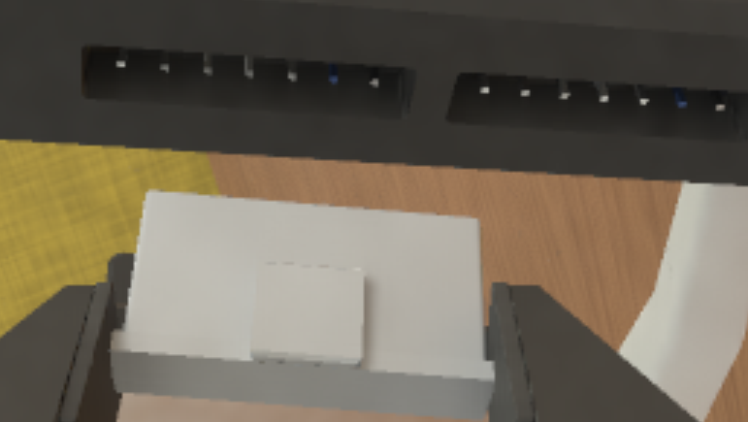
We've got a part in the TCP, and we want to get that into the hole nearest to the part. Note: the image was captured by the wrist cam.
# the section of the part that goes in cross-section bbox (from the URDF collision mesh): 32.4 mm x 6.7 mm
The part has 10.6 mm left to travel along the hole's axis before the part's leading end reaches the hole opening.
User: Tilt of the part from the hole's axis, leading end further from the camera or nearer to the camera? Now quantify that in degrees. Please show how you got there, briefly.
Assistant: Leading end at (312, 223)
10 mm back along its center line: (307, 307)
If it were straight, that would be at (316, 302)
The difference has a component of 5.6 px further from the camera
At about 6.78 px/mm, that's 5.6 / 6.78 = 0.8 mm
Its back end leans asin(0.8 / 10) = 5° that way, so its leading end points nearer to the camera
Answer: 5° nearer
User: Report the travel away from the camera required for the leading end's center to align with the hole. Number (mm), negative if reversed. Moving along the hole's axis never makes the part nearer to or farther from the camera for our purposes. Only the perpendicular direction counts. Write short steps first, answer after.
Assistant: Leading end at (312, 223), hole at (250, 83)
Gap along the axis ≈ 10.6 mm
Pushed straight in, it lands at (308, 148)
Its miss has a component of 65.8 px further from the camera
Scale that way ≈ 7.29 px/mm
Offset = 65.8 / 7.29 = 9.0 mm
Answer: -9.0
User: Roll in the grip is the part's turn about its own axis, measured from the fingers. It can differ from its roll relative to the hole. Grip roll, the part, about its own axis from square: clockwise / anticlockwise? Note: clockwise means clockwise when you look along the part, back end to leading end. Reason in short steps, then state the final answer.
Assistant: Across its leading end, its midline runs from (147, 209) to (475, 237)
Square in the fingers, that would run from (148, 218) to (477, 228)
So it's rolled about 5° clockwise
Answer: Clockwise
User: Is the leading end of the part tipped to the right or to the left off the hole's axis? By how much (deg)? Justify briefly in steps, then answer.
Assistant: Leading end at (312, 223)
10 mm back along its center line: (307, 307)
If it were straight, that would be at (316, 302)
The difference has a component of 9.4 px to the left
At about 10.74 px/mm, that's 9.4 / 10.74 = 0.9 mm
Its back end leans asin(0.9 / 10) = 5° that way, so its leading end points to the right
Answer: 5° right
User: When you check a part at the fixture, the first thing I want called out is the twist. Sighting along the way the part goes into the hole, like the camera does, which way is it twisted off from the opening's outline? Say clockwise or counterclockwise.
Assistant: counterclockwise
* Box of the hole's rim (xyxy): [81, 44, 419, 120]
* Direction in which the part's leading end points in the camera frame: [0.04, -0.78, 0.62]
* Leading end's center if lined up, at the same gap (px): (250, 159)
